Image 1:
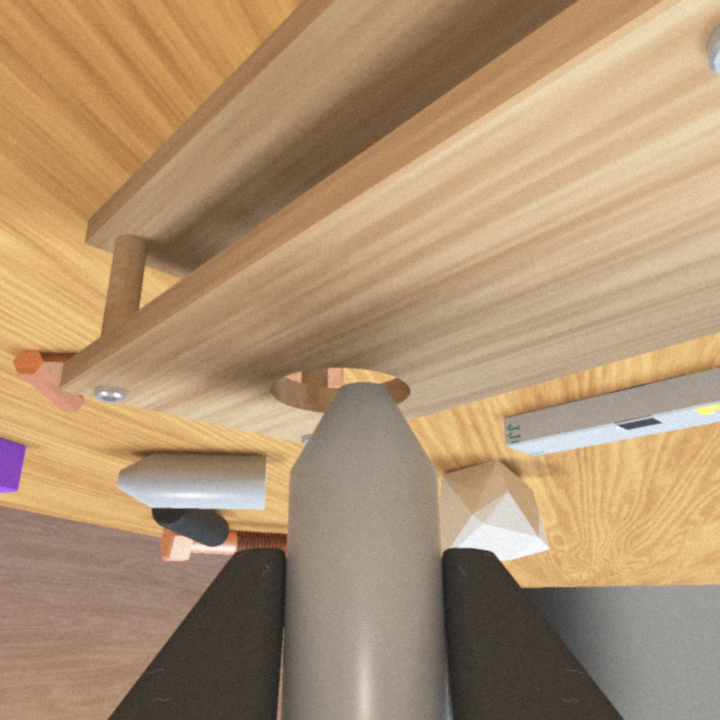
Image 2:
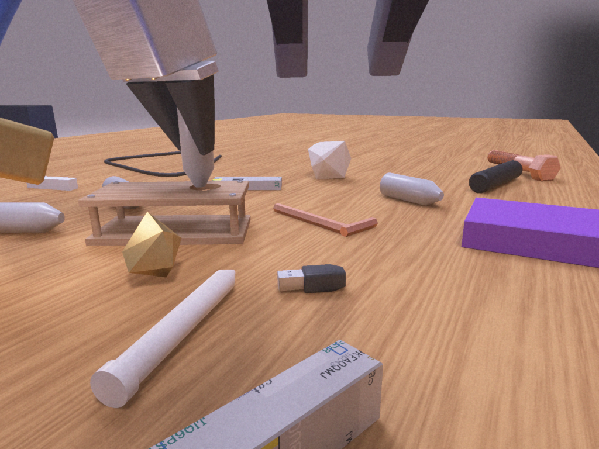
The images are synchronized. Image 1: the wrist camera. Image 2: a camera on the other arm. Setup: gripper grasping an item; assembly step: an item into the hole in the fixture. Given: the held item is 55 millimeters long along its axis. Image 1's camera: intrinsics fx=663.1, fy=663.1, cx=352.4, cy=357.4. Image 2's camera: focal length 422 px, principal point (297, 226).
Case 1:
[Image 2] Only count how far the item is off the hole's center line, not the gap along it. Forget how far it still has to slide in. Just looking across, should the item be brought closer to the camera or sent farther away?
closer
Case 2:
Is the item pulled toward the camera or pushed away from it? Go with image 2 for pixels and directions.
pushed
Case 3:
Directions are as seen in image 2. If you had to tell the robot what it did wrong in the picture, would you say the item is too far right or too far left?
I'd say it's too far left.
